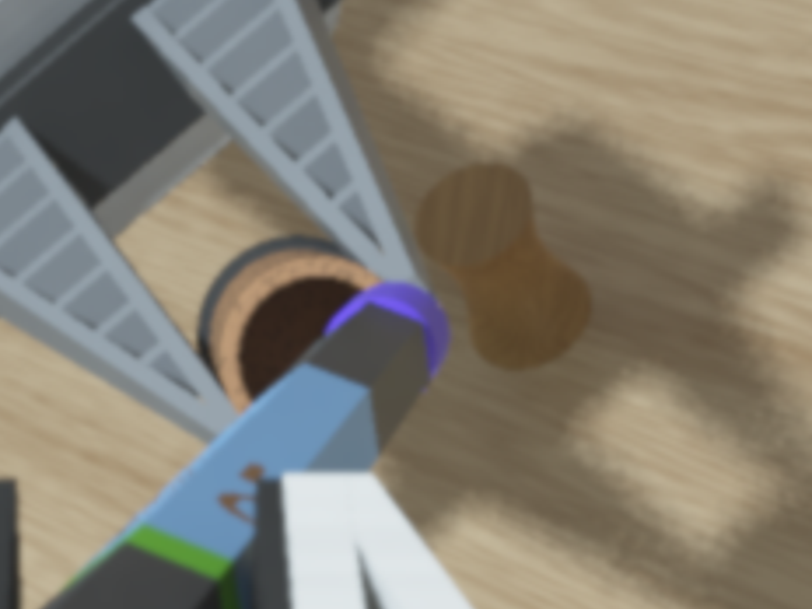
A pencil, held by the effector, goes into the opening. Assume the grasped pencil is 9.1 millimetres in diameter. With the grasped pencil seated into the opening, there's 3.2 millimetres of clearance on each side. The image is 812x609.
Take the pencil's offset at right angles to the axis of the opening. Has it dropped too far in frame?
No
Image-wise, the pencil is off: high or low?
High
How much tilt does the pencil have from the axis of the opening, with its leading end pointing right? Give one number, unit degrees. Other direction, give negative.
13
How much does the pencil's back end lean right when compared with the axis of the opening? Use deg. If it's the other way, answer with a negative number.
-13
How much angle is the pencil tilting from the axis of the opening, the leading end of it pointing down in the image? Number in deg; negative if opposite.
-5
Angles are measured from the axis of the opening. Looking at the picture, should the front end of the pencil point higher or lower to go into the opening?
lower
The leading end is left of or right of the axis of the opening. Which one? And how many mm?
Right, 4.3 mm
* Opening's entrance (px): [318, 357]
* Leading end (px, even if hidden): [396, 334]
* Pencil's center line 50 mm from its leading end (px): [303, 444]
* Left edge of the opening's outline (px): [238, 357]
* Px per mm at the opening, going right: 10.3
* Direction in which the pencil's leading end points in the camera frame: [0.22, -0.28, 0.93]
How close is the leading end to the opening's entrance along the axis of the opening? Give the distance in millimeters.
Can't tell exactly when looking along the axis: probably 9 to 32 mm. A side view would help.
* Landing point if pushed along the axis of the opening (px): [364, 316]
